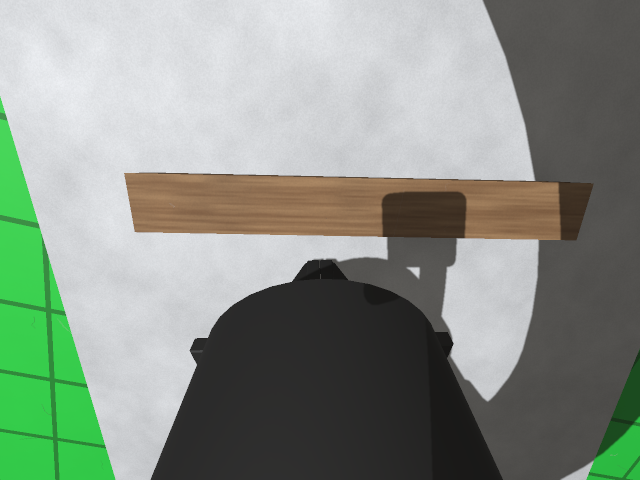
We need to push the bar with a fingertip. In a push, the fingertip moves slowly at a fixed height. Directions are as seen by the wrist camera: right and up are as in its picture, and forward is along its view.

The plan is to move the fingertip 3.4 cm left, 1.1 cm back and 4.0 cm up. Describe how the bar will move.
It slides, and turns clockwise by about 10° (seen from above).

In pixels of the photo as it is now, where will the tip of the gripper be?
[254, 192]
